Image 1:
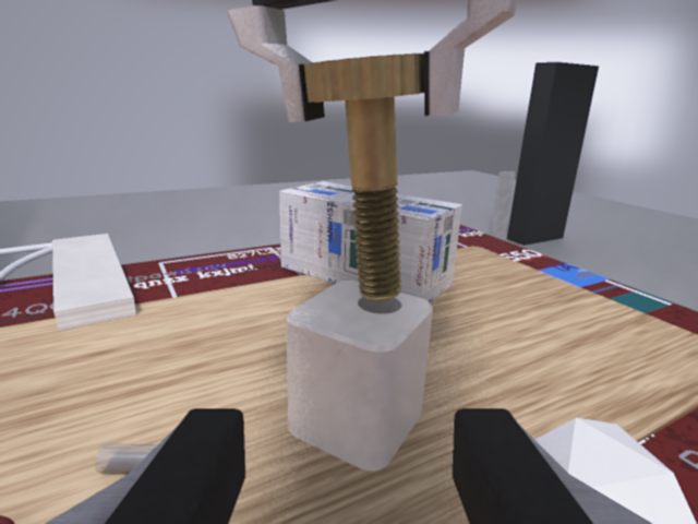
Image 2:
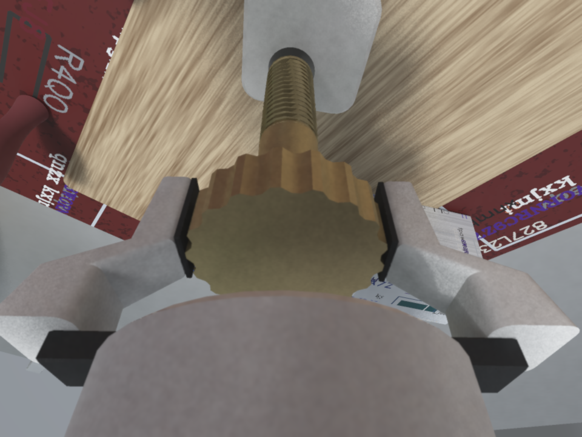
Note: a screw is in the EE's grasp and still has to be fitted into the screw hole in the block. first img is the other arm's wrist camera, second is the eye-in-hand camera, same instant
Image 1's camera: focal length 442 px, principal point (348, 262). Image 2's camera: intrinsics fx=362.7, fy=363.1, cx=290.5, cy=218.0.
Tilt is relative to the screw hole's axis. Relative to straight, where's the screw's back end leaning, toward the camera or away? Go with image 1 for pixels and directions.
It's leaning toward the camera.
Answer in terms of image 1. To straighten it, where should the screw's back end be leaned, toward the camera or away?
It should be leaned away from the camera.
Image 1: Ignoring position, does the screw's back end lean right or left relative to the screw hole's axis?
Left
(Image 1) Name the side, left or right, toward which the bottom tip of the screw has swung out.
right
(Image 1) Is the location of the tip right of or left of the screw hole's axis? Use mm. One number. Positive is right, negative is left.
0
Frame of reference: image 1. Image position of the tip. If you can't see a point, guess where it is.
(380, 291)
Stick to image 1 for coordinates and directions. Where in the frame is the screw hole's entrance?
(379, 303)
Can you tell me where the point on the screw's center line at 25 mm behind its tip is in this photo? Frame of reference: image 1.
(377, 240)
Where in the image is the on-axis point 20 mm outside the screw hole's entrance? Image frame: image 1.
(382, 263)
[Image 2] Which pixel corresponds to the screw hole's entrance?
(291, 70)
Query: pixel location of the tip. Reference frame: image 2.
(290, 77)
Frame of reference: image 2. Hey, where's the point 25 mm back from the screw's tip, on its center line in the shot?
(289, 107)
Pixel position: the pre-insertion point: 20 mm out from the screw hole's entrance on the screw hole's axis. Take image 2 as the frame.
(286, 95)
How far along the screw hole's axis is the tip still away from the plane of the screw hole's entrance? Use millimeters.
6 mm
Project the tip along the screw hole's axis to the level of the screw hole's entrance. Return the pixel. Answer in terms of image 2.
(291, 70)
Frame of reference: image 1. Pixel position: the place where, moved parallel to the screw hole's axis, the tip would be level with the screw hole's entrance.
(379, 303)
